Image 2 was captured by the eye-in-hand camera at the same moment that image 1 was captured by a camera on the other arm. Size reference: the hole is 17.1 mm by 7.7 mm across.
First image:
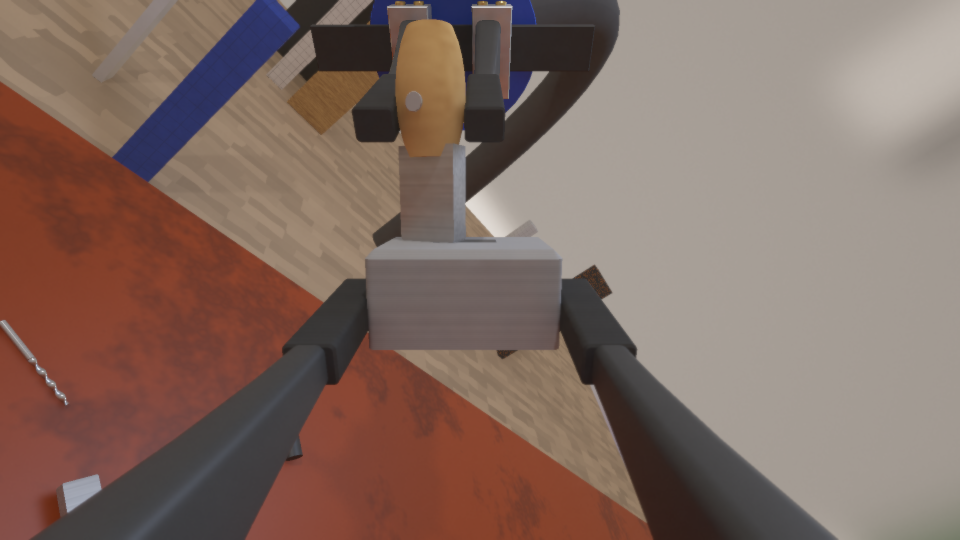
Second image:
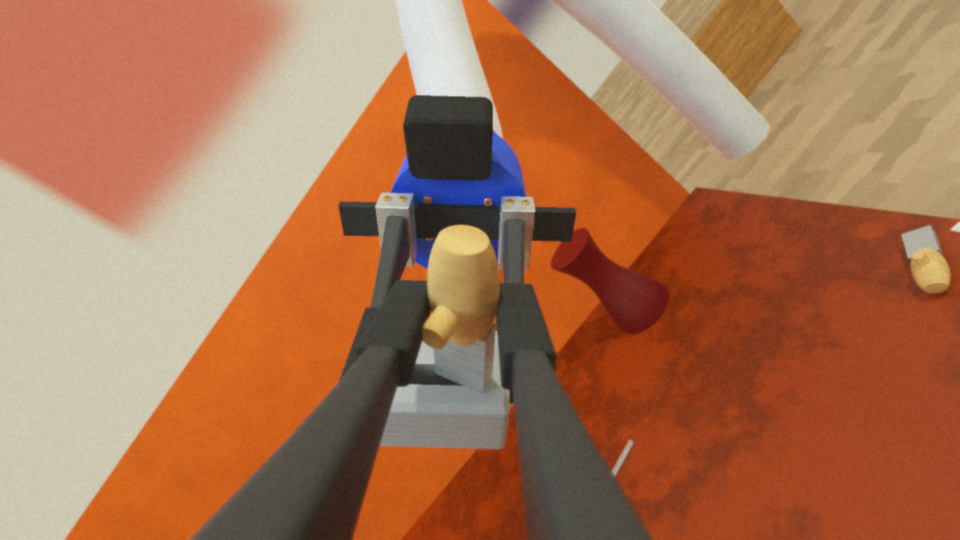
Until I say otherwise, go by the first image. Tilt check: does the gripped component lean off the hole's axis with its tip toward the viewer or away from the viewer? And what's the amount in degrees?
0 deg
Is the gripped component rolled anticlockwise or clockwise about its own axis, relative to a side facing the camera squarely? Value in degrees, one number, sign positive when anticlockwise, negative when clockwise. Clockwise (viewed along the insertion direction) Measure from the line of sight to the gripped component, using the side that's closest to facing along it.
-31
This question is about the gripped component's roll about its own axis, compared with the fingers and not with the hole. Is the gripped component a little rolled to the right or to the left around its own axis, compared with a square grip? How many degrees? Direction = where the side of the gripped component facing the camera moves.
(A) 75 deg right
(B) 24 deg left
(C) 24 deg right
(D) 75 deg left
B
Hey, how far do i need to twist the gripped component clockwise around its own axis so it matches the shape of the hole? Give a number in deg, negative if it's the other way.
-24
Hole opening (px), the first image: (465, 240)
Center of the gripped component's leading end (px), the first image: (433, 240)
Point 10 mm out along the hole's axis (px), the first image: (464, 204)
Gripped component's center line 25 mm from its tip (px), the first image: (431, 146)
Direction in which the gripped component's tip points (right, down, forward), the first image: [0.00, 0.98, 0.18]
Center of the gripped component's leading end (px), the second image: (463, 375)
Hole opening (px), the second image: (436, 374)
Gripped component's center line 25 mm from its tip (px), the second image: (463, 322)
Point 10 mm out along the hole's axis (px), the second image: (434, 355)
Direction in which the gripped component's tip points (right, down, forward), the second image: [-0.02, 0.74, 0.67]
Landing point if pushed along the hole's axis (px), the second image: (463, 375)
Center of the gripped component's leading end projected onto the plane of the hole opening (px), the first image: (433, 240)
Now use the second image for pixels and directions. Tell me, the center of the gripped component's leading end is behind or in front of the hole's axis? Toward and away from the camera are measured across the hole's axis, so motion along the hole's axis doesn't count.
In front
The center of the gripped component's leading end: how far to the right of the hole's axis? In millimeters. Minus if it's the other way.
9
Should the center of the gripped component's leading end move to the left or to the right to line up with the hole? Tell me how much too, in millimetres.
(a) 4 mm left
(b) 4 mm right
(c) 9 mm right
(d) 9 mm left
d
